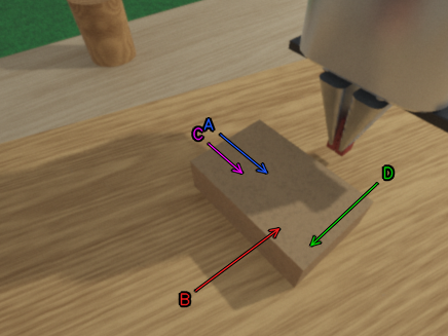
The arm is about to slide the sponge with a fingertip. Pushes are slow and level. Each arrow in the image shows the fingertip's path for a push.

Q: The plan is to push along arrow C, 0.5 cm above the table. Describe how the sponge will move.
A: It slides along with almost no turn.
